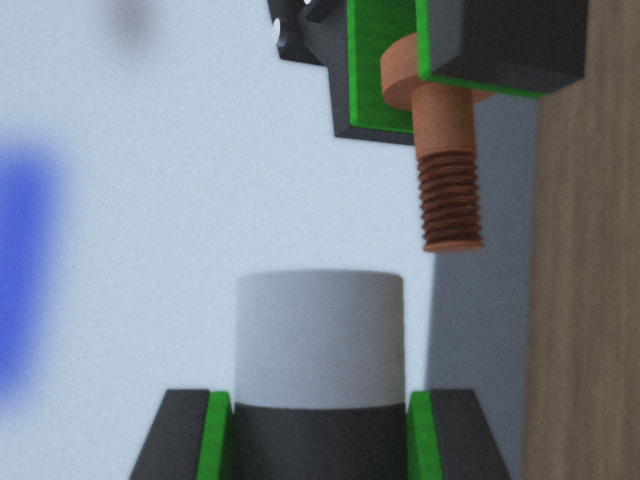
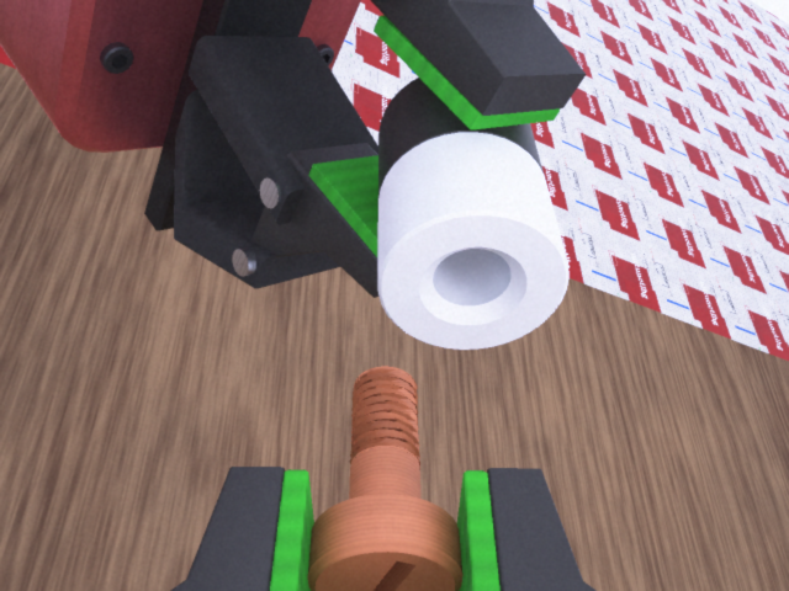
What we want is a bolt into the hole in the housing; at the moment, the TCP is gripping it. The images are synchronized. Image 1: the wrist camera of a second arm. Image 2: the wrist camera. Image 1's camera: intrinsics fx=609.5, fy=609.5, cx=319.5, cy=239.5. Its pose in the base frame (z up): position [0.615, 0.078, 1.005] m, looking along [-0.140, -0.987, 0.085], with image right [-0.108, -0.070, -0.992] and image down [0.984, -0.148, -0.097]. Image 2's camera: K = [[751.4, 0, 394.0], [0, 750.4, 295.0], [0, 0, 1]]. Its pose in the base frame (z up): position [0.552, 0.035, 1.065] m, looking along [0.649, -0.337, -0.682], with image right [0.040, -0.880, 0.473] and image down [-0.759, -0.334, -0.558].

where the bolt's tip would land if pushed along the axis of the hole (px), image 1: (453, 274)
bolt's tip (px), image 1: (453, 249)
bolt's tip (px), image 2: (384, 386)
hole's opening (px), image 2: (473, 288)
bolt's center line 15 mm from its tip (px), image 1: (444, 134)
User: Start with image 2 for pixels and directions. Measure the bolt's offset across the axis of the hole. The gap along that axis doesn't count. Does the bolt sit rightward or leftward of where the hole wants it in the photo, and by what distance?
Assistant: Leftward, 11.1 mm
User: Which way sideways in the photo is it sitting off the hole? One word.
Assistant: left
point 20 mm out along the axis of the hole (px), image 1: (319, 129)
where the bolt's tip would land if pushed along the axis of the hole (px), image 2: (384, 367)
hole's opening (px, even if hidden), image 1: (319, 276)
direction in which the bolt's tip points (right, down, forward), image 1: [0.05, 0.99, -0.13]
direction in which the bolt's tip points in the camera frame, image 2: [-0.01, -0.66, 0.75]
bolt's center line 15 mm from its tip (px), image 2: (385, 490)
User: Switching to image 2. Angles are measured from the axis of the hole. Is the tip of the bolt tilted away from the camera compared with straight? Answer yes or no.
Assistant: yes
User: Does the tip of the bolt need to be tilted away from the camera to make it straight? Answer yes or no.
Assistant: no
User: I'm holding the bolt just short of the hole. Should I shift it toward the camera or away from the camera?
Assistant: I should shift it toward the camera.
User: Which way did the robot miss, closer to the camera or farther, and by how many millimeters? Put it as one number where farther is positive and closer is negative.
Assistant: +13.0 mm
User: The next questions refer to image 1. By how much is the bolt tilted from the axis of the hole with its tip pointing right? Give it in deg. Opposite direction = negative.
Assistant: 3
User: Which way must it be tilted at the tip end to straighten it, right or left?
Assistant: left
